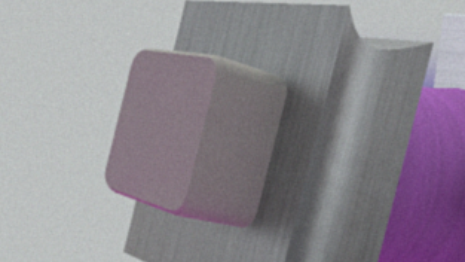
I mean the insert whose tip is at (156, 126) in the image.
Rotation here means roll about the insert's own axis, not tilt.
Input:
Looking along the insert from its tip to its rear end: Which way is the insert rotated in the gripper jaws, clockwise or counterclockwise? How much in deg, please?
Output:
Clockwise, 4°
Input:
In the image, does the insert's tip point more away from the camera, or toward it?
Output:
Toward
